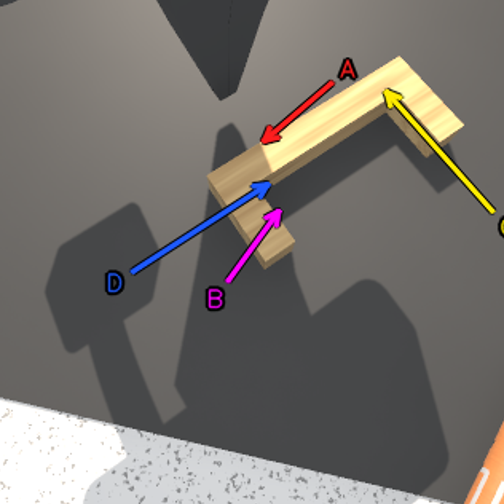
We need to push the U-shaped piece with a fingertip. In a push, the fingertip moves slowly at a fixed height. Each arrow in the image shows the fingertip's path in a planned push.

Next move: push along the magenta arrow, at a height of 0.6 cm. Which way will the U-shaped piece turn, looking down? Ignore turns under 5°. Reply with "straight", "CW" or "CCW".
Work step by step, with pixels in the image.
The push goes from (228, 280) to (278, 211).
In the image, it goes mostly up.
The center of mass is at (325, 146).
The push's line passes through the center of mass.
Pushing up, through the center of mass, slides it with almost no turn.
Answer: straight
